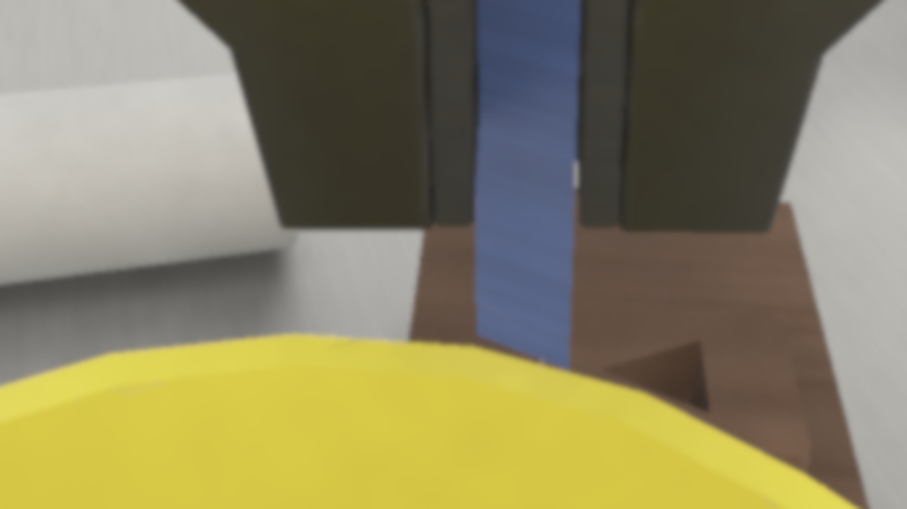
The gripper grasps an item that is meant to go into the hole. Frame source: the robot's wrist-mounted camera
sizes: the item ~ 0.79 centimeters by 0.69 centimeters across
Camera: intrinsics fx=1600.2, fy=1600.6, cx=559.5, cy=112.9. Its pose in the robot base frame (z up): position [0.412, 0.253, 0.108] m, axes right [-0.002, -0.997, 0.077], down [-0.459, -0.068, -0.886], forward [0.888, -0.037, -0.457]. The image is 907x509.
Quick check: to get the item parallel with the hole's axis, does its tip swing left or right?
Left
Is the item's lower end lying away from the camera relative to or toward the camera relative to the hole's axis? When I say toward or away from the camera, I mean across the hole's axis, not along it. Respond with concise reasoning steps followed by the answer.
Tip at (537, 334), hole at (670, 373)
Gap along the axis ≈ 6.3 mm
Pushed straight in, it lands at (531, 401)
Its miss has a component of 44.1 px toward the camera
Scale that way ≈ 7.72 px/mm
Offset = 44.1 / 7.72 = 5.7 mm
Answer: Toward
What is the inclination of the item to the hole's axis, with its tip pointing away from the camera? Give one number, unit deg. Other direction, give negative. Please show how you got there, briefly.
If it were straight, the item would be seen about 55° from end-on
It's seen about 50° from end-on
Its tail end leans 55 - 50 = 5° toward the camera, so its tip points away from the camera
Answer: 5
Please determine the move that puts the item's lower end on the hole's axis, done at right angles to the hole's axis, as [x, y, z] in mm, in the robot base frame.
[4.7, -11.0, 0.0]
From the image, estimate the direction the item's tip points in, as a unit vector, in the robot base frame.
[0.09, -0.06, -0.99]
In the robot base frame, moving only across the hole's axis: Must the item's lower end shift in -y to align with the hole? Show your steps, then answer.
Move right ≈ 10.6 mm, along [-0.09, -1.00, 0.00]
Move away from the camera ≈ 5.7 mm, along [1.00, -0.09, 0.00]
y: 10.6 × -1.0 + 5.7 × -0.09 = -11.1 mm
Answer: Yes
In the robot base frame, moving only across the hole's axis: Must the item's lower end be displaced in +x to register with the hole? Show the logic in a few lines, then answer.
Move right ≈ 10.6 mm, along [-0.09, -1.00, 0.00]
Move away from the camera ≈ 5.7 mm, along [1.00, -0.09, 0.00]
x: 10.6 × -0.09 + 5.7 × 1.0 = 4.7 mm
Answer: Yes
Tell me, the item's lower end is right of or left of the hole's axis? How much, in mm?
Left, 10.6 mm
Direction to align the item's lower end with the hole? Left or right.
Right
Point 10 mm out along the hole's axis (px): (684, 268)
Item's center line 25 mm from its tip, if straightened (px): (563, 33)
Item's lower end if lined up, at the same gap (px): (679, 308)
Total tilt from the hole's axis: 6°
